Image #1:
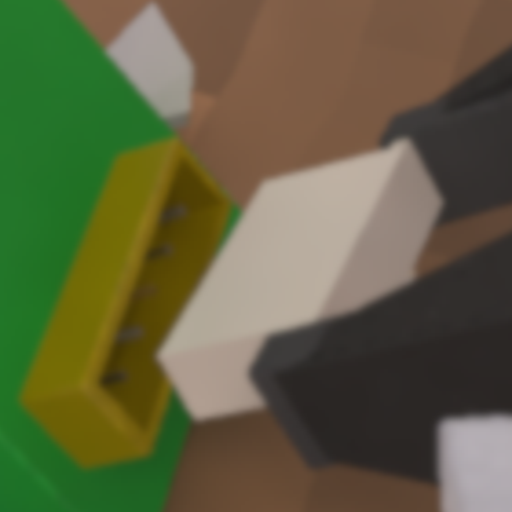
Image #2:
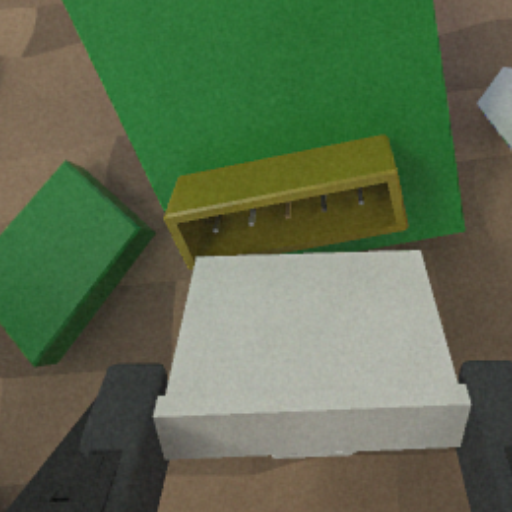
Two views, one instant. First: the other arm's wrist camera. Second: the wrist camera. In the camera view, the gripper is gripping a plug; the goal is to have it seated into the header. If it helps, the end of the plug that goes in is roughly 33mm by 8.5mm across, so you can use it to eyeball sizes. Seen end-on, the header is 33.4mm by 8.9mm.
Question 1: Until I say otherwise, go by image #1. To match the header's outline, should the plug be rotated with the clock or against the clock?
against
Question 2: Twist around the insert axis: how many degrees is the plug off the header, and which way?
13°, clockwise
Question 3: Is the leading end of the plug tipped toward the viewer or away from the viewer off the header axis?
toward
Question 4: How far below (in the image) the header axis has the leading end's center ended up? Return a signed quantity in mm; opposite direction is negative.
2.5
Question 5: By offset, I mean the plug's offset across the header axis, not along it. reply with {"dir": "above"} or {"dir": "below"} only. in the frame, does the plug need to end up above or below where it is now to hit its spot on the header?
{"dir": "above"}
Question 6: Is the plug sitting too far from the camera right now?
Yes
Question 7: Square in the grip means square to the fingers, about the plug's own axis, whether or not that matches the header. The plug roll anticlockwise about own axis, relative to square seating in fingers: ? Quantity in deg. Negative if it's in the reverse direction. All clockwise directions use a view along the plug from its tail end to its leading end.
0
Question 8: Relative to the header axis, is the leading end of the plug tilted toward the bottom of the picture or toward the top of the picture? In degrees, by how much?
up, 1°
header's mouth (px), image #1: [164, 287]
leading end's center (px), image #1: [229, 294]
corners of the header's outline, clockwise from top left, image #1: [181, 154], [223, 203], [145, 434], [97, 383]
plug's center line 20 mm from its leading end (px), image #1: [378, 260]
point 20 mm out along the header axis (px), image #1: [307, 250]
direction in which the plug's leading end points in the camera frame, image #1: [-0.80, 0.32, 0.51]
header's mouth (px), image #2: [287, 224]
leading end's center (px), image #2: [309, 271]
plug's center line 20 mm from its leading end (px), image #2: [313, 426]
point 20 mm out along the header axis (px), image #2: [281, 354]
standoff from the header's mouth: 4.7 mm
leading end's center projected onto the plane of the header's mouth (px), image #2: [309, 246]
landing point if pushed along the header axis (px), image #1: [196, 302]
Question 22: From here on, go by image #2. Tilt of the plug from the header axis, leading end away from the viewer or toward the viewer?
toward
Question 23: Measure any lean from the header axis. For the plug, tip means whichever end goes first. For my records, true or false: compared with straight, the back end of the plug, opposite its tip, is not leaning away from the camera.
False
